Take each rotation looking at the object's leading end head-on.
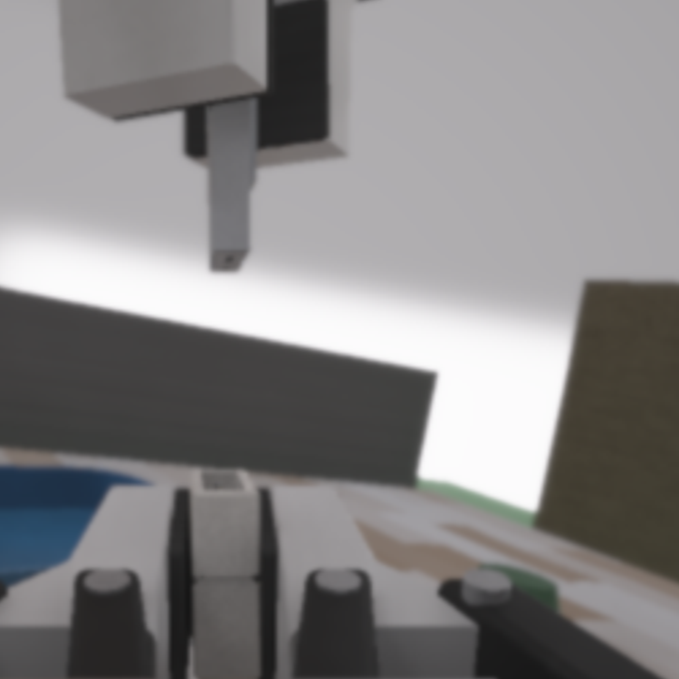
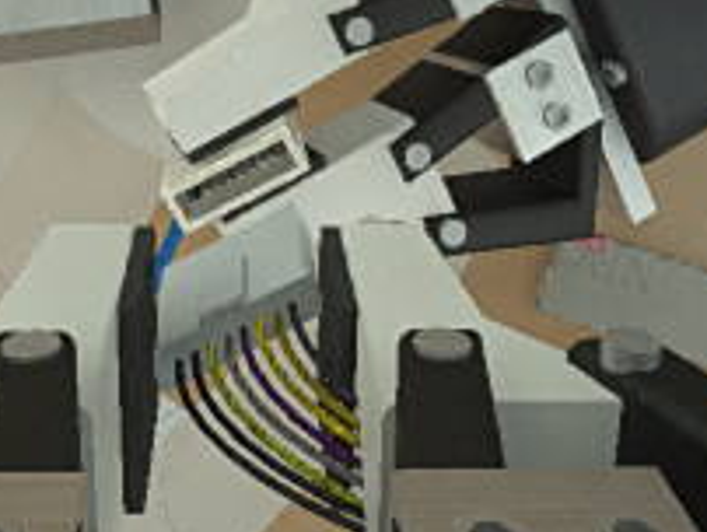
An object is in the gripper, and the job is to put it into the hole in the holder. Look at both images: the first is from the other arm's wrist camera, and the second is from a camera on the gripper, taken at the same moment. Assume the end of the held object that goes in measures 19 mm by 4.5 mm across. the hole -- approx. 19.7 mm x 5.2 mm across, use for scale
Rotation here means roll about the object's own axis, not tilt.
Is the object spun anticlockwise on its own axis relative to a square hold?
no

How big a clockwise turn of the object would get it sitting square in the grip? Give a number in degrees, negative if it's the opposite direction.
-29
